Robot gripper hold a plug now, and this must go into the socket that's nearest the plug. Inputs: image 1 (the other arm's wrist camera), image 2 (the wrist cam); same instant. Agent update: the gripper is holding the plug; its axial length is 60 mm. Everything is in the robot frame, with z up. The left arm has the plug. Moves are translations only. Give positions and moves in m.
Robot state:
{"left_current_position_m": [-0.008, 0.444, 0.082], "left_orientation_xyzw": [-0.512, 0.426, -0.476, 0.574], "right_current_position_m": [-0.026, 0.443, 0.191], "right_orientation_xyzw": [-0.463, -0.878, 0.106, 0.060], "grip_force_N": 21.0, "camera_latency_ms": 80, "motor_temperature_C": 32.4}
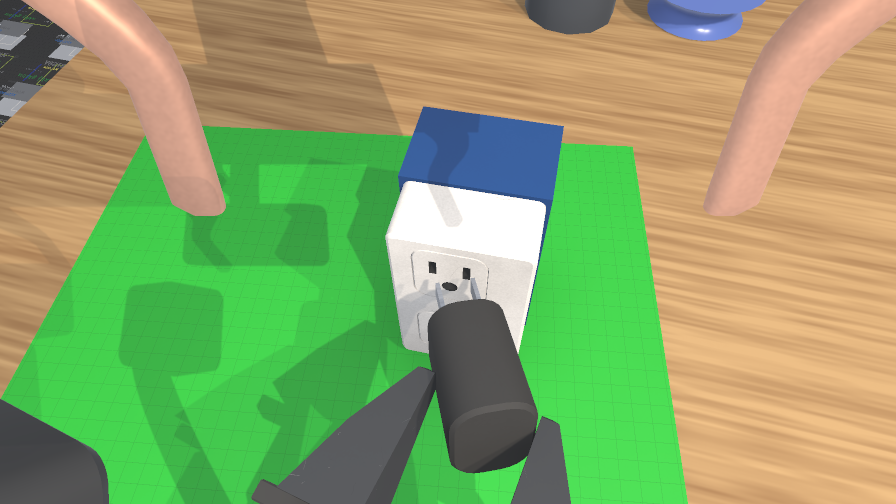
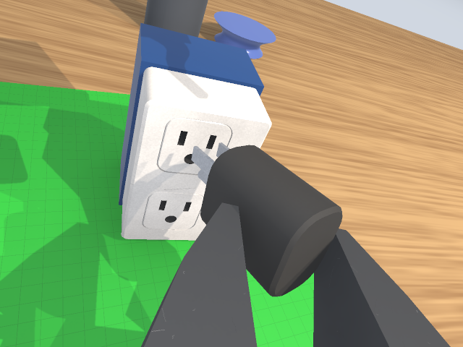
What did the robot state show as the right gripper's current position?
[-0.026, 0.443, 0.191]
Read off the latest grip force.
21.0 N
